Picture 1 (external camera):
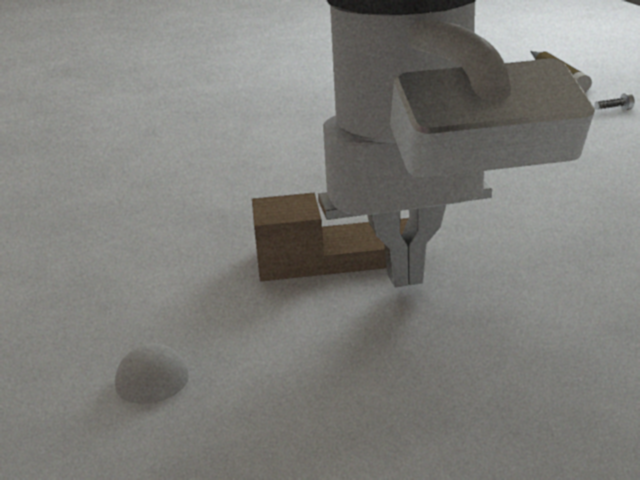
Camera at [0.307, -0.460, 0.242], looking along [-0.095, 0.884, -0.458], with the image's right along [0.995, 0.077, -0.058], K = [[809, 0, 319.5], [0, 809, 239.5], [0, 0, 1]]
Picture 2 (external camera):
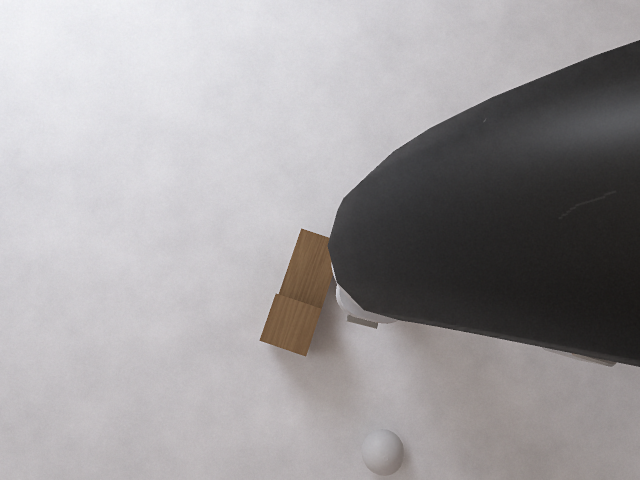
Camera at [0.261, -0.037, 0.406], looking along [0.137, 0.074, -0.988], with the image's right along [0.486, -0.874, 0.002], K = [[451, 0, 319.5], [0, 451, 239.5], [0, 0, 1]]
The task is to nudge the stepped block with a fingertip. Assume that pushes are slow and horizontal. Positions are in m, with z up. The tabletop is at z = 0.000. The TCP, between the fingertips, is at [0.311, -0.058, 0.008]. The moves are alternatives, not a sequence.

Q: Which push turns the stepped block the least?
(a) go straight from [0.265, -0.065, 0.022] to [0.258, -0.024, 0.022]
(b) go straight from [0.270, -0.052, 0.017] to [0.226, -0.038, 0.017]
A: (a)

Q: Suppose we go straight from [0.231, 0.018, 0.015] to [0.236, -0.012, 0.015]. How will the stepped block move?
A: It slides, and turns counterclockwise by about 15° (seen from above).

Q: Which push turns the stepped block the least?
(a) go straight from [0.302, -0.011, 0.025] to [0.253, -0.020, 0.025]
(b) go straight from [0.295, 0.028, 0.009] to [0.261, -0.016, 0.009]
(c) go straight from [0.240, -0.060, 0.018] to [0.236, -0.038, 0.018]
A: (a)

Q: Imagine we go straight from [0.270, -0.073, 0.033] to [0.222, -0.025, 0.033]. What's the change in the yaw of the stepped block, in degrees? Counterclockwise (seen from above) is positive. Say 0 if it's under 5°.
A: -27

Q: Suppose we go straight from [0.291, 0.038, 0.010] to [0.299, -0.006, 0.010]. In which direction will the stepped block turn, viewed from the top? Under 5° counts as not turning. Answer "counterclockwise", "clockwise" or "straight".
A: clockwise

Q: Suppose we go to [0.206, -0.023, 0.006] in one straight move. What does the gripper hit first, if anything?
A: The stepped block

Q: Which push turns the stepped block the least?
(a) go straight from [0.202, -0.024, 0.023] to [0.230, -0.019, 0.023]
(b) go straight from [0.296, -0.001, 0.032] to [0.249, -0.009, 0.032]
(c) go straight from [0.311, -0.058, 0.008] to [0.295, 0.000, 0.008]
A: (a)
